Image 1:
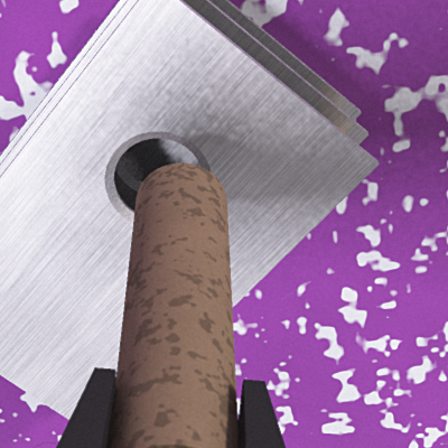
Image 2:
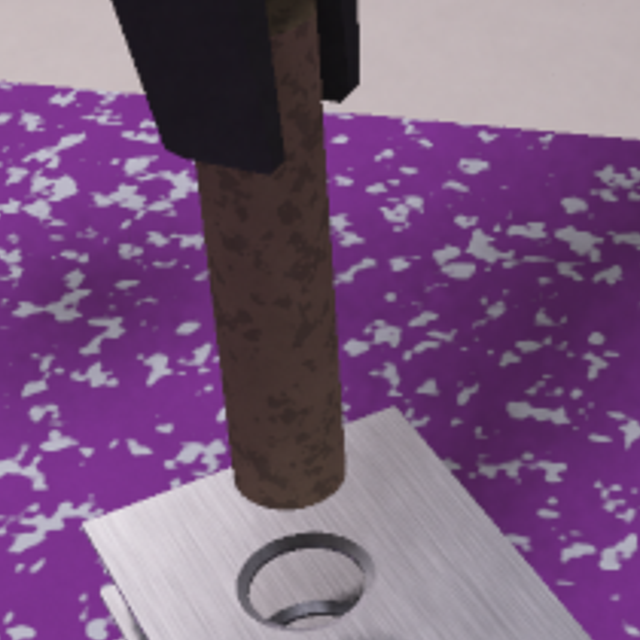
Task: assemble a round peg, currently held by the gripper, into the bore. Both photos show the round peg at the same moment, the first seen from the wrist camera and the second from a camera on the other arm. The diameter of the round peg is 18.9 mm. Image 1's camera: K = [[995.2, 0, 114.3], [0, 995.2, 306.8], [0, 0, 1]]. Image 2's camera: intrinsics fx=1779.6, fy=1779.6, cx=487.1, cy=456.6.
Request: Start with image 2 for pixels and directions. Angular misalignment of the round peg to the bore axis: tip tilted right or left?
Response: left
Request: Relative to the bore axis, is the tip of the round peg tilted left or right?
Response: left
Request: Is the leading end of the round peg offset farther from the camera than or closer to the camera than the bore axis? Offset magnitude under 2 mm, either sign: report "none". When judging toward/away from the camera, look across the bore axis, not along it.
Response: farther
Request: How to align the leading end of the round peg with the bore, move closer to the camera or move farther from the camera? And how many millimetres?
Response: 6.9 mm closer
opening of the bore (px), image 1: (158, 182)
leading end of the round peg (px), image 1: (181, 204)
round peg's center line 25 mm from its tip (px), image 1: (179, 267)
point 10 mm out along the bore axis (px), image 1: (155, 201)
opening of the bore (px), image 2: (306, 580)
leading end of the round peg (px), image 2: (289, 472)
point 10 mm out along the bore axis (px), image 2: (300, 538)
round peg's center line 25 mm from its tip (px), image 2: (278, 354)
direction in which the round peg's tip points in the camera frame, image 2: [0.00, 0.75, 0.66]
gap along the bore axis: 19.0 mm
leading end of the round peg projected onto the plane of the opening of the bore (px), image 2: (301, 553)
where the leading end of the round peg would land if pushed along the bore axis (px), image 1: (183, 167)
